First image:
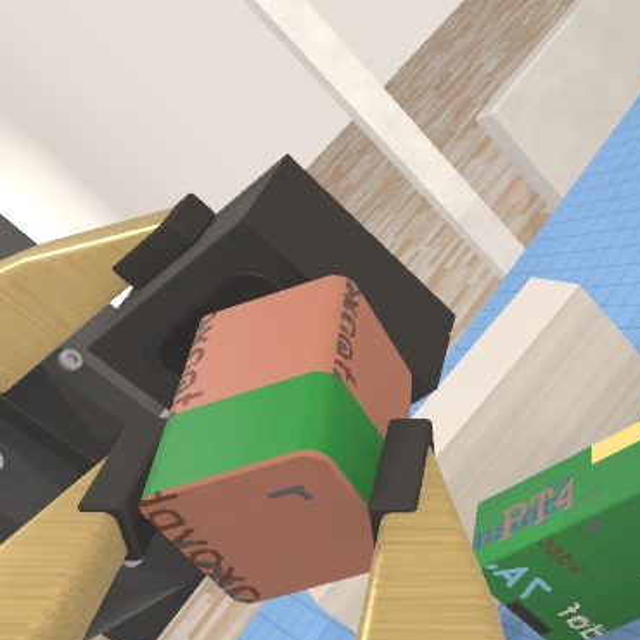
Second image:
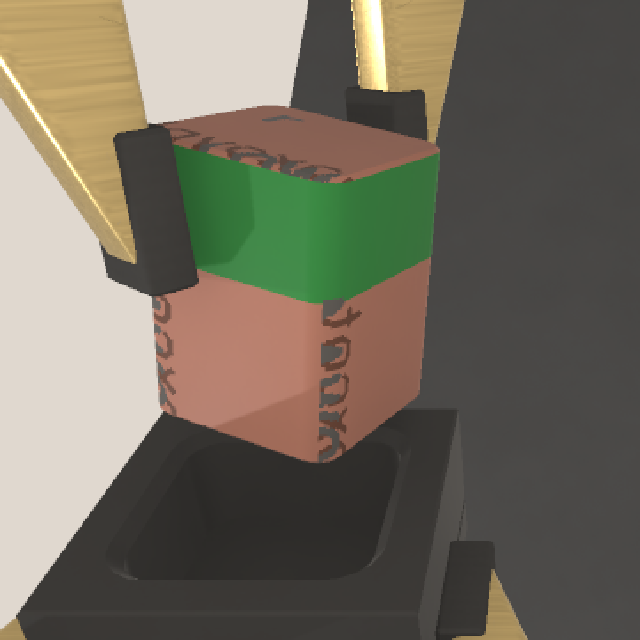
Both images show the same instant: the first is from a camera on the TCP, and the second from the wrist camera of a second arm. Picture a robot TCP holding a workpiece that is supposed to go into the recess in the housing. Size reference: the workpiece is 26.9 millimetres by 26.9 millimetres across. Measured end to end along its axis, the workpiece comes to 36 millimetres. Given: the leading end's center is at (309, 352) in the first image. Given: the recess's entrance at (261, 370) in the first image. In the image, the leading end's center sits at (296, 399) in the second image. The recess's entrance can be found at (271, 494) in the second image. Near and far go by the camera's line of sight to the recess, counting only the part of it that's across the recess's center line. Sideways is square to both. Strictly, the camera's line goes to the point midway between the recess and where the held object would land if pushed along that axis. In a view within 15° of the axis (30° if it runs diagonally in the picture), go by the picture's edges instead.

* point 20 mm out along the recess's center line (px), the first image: (220, 450)
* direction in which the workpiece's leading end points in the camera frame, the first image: [-0.08, -0.64, 0.76]
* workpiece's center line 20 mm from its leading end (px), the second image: (298, 263)
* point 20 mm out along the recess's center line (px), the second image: (242, 356)
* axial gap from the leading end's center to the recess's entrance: 6 mm
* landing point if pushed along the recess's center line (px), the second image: (302, 433)
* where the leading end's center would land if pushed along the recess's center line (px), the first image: (318, 331)

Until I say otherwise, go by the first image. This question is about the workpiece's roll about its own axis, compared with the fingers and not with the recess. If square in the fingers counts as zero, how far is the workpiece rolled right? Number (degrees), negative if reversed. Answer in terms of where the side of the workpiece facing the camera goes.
-19

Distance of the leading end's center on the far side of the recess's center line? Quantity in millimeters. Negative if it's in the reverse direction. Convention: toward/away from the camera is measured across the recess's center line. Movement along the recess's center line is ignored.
-13

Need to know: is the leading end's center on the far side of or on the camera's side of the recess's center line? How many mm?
13 mm to the camera's side

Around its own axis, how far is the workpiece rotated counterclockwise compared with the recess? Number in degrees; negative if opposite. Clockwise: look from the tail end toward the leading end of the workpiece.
-21

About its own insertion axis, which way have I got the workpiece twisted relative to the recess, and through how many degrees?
Clockwise, through 21 degrees.

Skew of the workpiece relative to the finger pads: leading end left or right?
left

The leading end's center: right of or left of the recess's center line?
right

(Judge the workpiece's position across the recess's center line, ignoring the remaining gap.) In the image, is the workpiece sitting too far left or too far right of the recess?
Right

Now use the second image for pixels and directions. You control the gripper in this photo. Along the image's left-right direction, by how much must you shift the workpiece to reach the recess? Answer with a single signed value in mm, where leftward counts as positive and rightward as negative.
+5 mm
